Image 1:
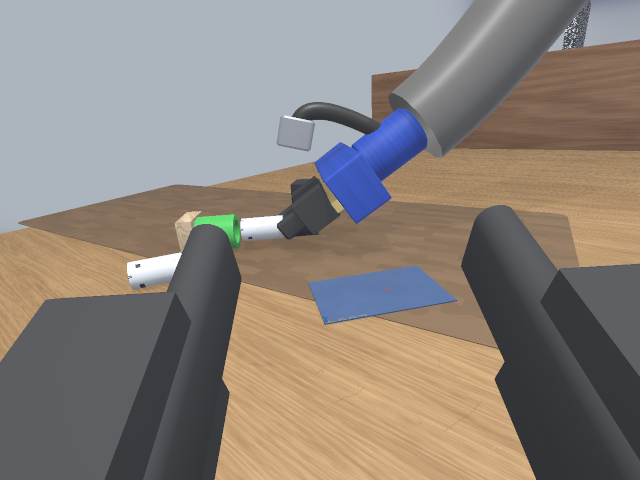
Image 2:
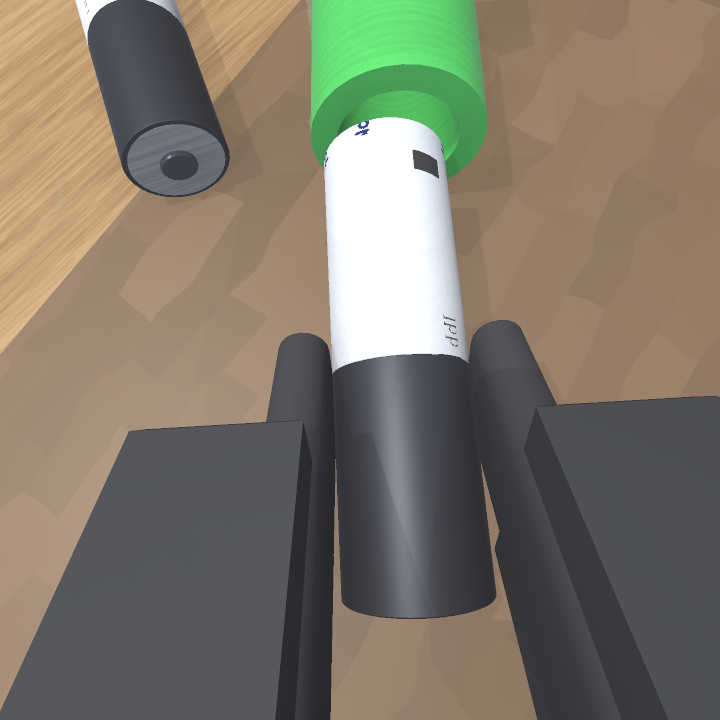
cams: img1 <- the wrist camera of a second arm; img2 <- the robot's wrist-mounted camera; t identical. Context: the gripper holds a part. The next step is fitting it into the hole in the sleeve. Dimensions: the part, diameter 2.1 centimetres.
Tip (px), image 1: (242, 230)
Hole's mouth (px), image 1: (237, 231)
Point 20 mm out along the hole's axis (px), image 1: (258, 229)
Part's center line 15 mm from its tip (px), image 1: (258, 228)
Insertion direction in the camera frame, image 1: [-1.00, 0.08, -0.03]
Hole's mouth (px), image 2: (397, 141)
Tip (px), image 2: (383, 161)
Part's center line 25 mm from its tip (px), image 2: (393, 293)
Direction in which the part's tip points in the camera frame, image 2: [-0.05, -0.97, 0.25]
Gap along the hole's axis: 5.6 mm
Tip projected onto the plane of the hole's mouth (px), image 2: (382, 134)
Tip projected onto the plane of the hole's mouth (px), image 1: (236, 230)
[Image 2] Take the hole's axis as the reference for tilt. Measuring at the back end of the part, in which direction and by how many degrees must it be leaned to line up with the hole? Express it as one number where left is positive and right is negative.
+2°
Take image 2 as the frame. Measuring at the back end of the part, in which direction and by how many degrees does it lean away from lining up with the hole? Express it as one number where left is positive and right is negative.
-2°
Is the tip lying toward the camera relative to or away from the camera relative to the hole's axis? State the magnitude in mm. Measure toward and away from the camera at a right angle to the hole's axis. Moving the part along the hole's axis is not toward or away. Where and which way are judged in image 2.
Toward, 1.9 mm
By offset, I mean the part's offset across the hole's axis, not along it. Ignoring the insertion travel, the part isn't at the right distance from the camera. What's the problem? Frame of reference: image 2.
It's too close to the camera.
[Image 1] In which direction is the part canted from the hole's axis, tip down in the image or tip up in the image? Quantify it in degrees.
Down, 1°
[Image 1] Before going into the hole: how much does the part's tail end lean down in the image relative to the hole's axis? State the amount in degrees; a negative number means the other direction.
-1
